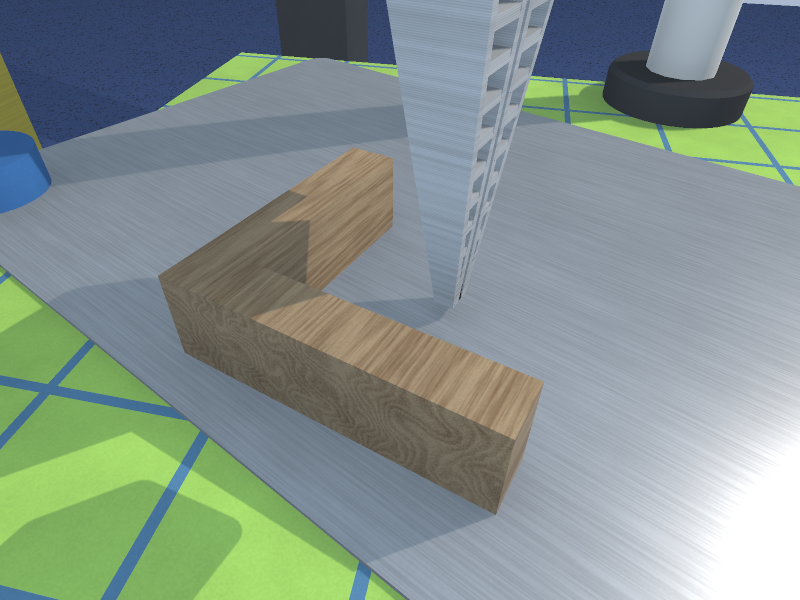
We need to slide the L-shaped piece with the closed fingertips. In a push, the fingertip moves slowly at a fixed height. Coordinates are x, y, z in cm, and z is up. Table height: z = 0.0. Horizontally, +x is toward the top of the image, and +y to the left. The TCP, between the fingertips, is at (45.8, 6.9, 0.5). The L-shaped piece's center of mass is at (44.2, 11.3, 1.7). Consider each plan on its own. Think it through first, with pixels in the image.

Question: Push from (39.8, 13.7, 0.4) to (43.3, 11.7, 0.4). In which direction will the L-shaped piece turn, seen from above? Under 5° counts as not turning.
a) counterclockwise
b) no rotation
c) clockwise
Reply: Center of mass: (325, 299)
Path: (225, 430) to (312, 344)
Looking along the push, its line passes 0.1 cm right of the center of mass.
That leaves almost no lever to turn it.
Answer: b

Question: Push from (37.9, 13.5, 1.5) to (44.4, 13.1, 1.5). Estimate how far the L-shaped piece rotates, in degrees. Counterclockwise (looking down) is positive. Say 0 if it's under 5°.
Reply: Center of mass: (325, 299)
Path: (208, 470) to (271, 298)
Looking along the push, its line passes 1.8 cm left of the center of mass.
Pushing on the left turns it clockwise.
Answer: -11

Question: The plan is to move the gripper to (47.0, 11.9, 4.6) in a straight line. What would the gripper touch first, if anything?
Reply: Path of the gripper's tip: (450, 296) to (309, 180)
Height above the table: 0.5 cm to 4.6 cm
Nothing is in the way.
Answer: Nothing

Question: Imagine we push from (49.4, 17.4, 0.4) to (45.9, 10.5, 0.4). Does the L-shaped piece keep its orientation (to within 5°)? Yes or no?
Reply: Center of mass: (325, 299)
Path: (195, 239) to (353, 294)
Looking along the push, its line passes 1.9 cm left of the center of mass.
Pushing on the left turns it clockwise.
Answer: No

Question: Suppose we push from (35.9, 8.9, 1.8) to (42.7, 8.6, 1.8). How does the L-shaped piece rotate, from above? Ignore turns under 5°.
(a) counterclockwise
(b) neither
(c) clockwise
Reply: Center of mass: (325, 299)
Path: (395, 547) to (405, 328)
Looking along the push, its line passes 2.7 cm right of the center of mass.
Pushing on the right turns it counterclockwise.
Answer: a
